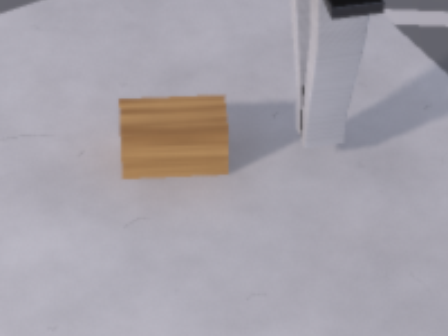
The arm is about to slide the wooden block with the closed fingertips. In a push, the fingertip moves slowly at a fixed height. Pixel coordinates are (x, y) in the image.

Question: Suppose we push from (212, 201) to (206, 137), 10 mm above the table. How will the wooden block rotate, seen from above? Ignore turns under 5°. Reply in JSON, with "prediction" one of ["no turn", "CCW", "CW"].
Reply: {"prediction": "CCW"}
